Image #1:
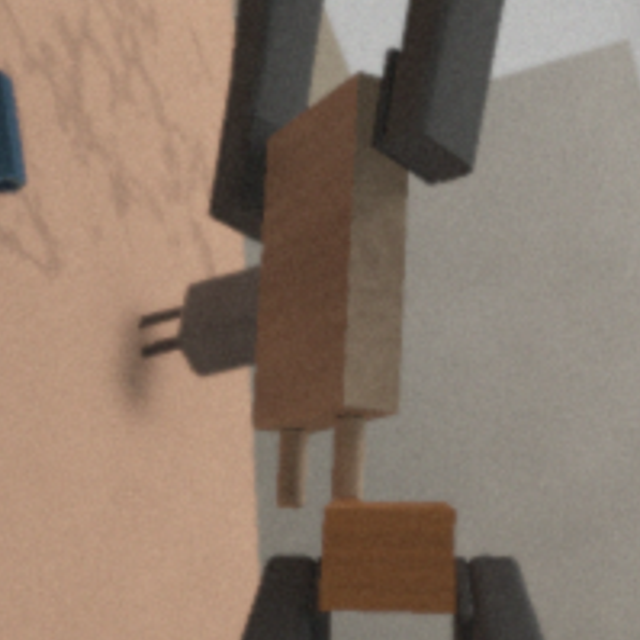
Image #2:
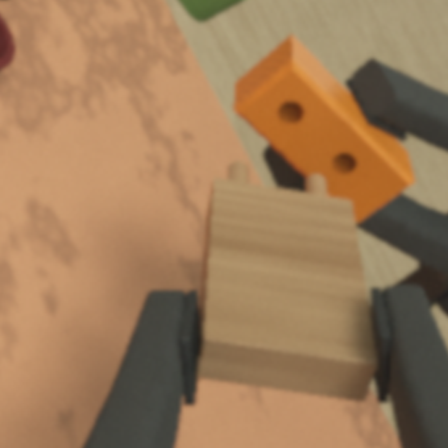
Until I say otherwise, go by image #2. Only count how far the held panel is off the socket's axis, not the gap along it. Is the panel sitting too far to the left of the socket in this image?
Yes

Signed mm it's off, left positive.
10.5 mm

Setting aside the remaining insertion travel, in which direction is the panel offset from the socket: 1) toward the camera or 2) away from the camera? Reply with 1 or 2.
2

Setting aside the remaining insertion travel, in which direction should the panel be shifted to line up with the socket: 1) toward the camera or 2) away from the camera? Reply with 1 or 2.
1

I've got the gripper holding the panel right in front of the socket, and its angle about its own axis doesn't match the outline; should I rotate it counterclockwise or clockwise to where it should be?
Rotate it 35° clockwise.

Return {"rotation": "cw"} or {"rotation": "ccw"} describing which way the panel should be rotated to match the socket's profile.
{"rotation": "cw"}

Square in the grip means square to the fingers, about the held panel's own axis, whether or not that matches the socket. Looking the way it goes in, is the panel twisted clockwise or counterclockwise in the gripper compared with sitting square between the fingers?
It's twisted clockwise in the gripper.

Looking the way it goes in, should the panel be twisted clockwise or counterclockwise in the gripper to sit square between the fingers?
It should be twisted counterclockwise in the gripper.
